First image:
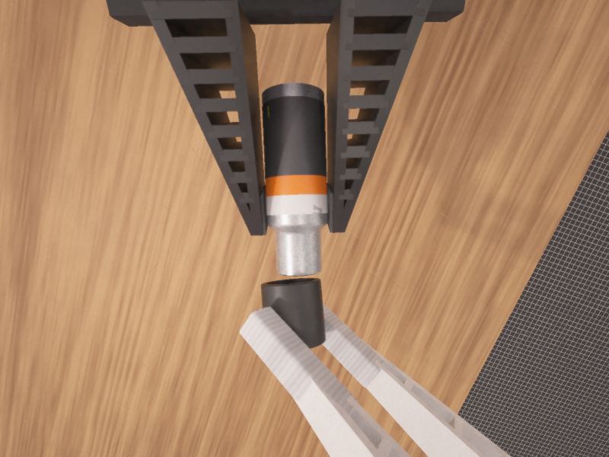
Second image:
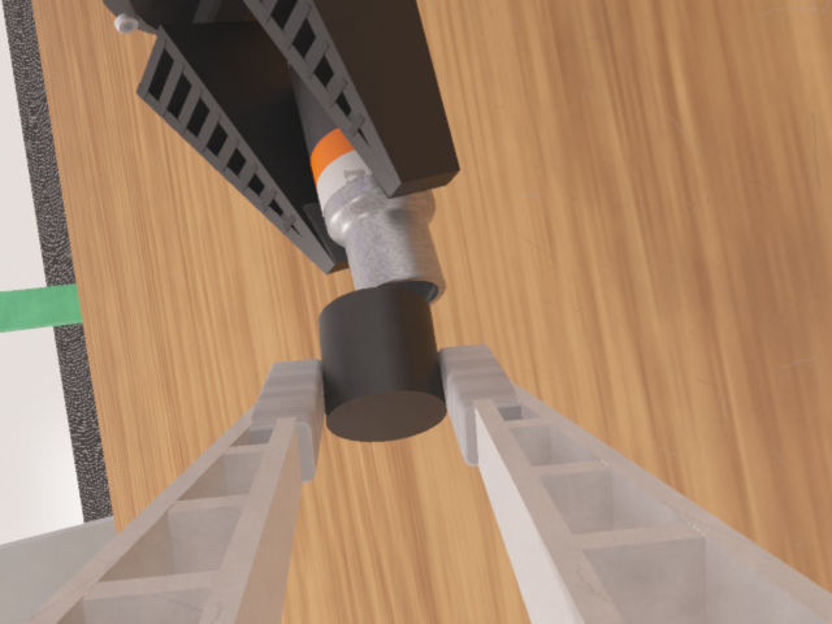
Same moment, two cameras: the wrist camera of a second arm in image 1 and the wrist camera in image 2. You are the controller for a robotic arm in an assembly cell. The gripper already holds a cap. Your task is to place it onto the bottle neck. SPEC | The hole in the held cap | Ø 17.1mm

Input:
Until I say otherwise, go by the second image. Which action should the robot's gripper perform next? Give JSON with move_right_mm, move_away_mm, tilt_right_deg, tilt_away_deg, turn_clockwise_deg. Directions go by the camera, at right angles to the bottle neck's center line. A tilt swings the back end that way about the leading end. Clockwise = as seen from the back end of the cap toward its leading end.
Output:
{"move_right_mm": 6.0, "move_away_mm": 0.4, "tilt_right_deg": 6, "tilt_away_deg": 7, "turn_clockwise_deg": 0}
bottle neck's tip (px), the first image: (299, 271)
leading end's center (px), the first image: (290, 281)
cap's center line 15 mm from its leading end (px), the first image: (294, 325)
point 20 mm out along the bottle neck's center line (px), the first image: (301, 324)
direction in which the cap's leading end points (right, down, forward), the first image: [-0.08, -0.99, 0.08]
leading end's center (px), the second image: (374, 317)
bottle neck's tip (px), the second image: (403, 298)
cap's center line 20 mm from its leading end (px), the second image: (386, 416)
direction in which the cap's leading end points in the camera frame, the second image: [-0.13, -0.85, 0.52]
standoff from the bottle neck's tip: 2.3 mm
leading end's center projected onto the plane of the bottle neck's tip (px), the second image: (372, 305)
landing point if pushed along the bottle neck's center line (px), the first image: (290, 274)
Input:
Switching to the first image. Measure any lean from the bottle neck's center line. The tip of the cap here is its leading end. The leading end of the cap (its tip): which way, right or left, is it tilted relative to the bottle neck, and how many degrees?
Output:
Left, 2°
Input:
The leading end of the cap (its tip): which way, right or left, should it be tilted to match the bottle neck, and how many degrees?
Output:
Right, 2°
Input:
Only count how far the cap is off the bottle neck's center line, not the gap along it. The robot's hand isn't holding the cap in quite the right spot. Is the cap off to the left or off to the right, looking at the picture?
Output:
It's off to the left.
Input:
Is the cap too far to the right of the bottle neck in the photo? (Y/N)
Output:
N
